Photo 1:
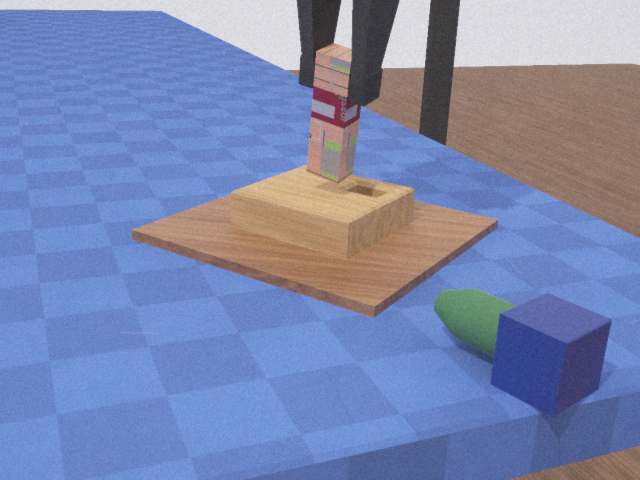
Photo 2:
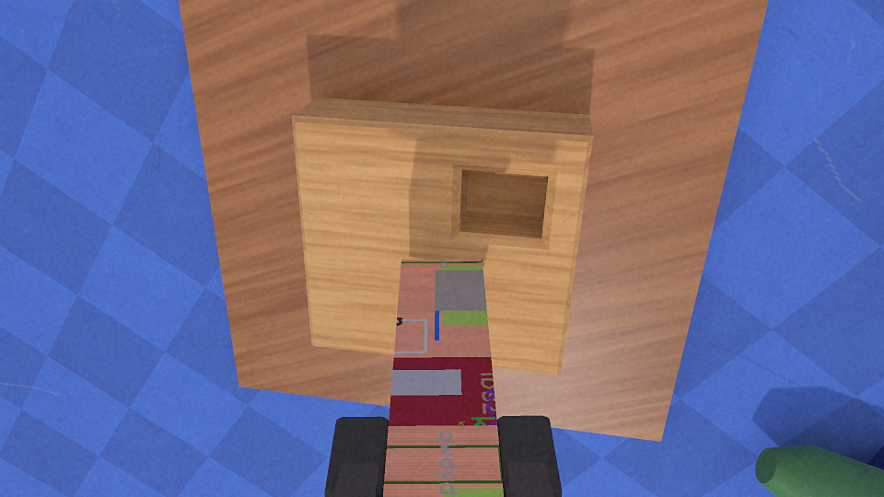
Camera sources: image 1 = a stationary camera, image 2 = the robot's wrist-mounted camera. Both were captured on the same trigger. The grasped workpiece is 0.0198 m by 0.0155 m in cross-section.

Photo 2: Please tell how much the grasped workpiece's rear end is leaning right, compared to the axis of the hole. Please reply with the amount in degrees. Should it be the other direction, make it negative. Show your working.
Tip at (441, 283)
50 mm back along its center line: (443, 454)
If it were straight, that would be at (397, 419)
The difference has a component of 52.6 px right
At about 5.4 px/mm, that's 52.6 / 5.4 = 9.7 mm
Its rear end leans asin(9.7 / 50) = 11° that way, so its tip points left
Answer: 11

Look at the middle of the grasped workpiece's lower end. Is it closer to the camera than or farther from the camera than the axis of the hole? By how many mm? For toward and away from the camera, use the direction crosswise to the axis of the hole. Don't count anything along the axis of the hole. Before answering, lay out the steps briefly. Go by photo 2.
Photo 2: tip at (441, 283), hole at (501, 207)
Photo 1: tip at (329, 172), hole at (366, 188)
Let g be the gap along the axis, d the offset away from photo 2's camera, and s the offset to the right in photo 2
s ≈ -9.6 mm
In photo 2 it looks 21.5 mm out along the axis: 0.39 g + 0.92 d + 0.07 s = 21.5
In photo 1 it looks 7.4 mm out along the axis: 0.96 g - 0.23 d - 0.19 s = 7.4
Solving: g = 10.5 mm, d = 19.6 mm
Answer: farther, 19.6 mm

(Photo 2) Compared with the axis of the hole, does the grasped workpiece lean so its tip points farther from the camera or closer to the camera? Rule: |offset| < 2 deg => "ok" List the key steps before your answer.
If it were straight, the grasped workpiece would be seen about 31° from end-on
It's seen about 40° from end-on
Its rear end leans 40 - 31 = 9° farther from the camera, so its tip points closer to the camera
Answer: closer
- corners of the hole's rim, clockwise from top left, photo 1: (341, 188), (357, 181), (390, 189), (375, 196)
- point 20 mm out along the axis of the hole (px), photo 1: (368, 153)
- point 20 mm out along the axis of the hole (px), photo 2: (495, 242)
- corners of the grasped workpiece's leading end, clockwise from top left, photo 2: (401, 259), (482, 258), (480, 306), (403, 306)
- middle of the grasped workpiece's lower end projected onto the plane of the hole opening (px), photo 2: (448, 264)
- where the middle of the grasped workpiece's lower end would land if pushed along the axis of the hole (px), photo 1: (328, 191)
